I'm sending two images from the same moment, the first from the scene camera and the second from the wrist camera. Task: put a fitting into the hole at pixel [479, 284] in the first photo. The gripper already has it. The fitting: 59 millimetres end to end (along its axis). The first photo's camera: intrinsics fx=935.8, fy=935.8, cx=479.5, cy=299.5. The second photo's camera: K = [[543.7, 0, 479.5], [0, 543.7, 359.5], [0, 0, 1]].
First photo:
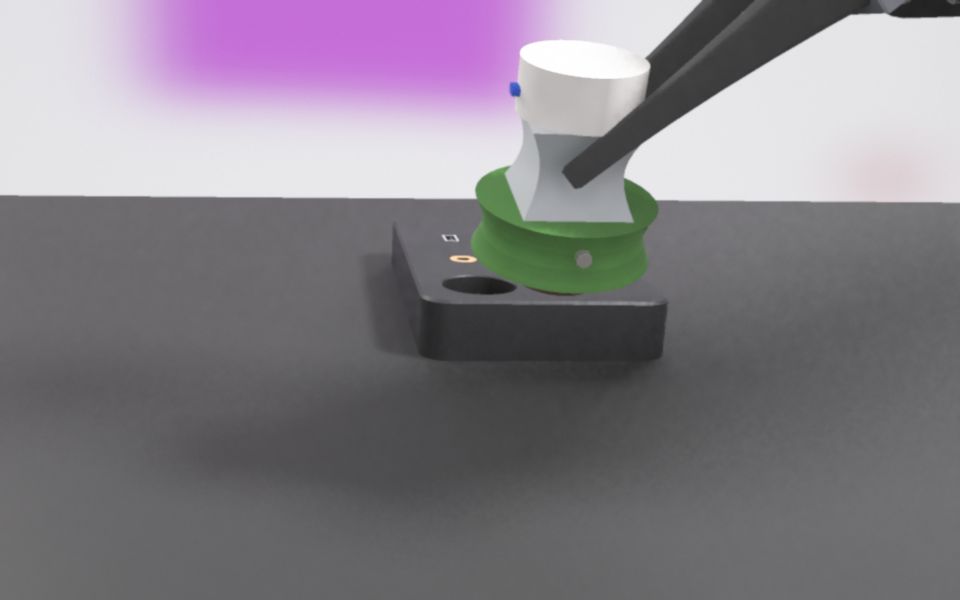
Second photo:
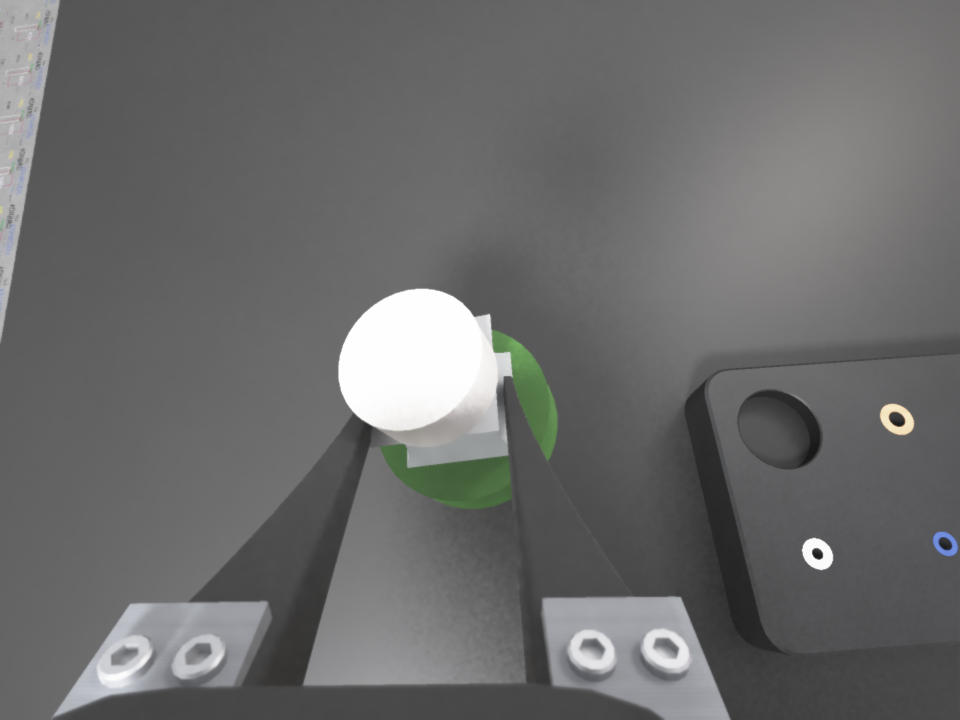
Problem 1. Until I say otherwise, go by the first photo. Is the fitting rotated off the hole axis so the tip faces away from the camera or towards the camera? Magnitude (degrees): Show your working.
If it were straight, the fitting would be seen about 76° from end-on
It's seen about 62° from end-on
Its back end leans 76 - 62 = 14° towards the camera, so its tip points away from the camera
Answer: Away, 14°

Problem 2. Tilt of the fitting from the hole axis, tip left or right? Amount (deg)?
Left, 2°

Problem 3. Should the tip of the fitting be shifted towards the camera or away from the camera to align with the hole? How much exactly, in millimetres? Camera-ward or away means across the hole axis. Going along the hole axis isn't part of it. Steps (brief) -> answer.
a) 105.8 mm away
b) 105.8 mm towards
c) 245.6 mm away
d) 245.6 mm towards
The first photo: tip at (556,273), hole at (479,284)
The second photo: tip at (481,431), hole at (779,427)
Let g be the gap along the axis, d the offset away from the first photo's camera, and s the offset to the right in the first photo
s ≈ 24.5 mm
In the first photo it looks 4.1 mm out along the axis: 0.97 g + 0.25 d - 0.01 s = 4.1
In the second photo it looks -40.2 mm across the axis (down is positive): 0.57 d + 0.82 s = -40.2
Solving: g = 31.7 mm, d = -105.8 mm
Answer: a

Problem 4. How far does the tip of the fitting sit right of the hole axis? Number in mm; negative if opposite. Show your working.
Tip at (556,273), hole at (479,284)
Gap along the axis ≈ 32.0 mm
Pushed straight in, it lands at (547,383)
Its miss has a component of 72.7 px right
Scale that way ≈ 2.97 px/mm
Offset = 72.7 / 2.97 = 24.5 mm
Answer: 24.5
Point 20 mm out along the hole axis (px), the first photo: (481,234)
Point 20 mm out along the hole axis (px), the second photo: (810,411)
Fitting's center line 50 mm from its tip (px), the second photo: (424,372)
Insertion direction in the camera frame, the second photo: [0.01, 0.39, 0.92]
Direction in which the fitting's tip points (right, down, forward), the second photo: [0.26, 0.38, 0.89]
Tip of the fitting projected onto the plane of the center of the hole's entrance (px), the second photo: (482,455)

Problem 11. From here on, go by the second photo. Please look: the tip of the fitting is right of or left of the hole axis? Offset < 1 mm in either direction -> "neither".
Left

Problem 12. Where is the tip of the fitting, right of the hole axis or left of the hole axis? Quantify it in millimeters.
Left, 108.0 mm
